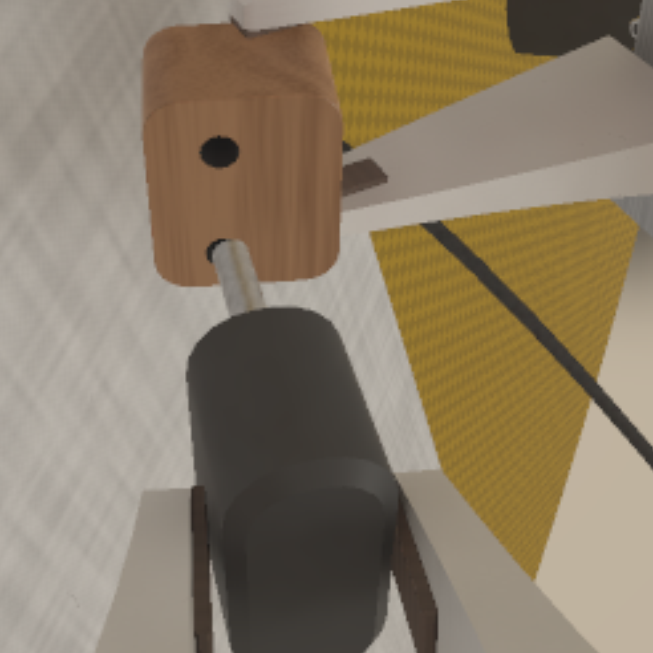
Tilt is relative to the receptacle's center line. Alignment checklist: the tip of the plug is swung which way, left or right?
left
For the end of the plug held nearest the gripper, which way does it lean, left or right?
right
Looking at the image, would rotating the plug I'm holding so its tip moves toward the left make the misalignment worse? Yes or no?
Yes
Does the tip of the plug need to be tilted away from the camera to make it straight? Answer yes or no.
no
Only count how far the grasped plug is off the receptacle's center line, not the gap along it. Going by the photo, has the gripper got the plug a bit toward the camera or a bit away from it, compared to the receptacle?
A bit toward the camera, 6.9 mm.
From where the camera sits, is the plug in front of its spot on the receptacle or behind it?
in front
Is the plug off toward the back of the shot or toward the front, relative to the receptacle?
Toward the front
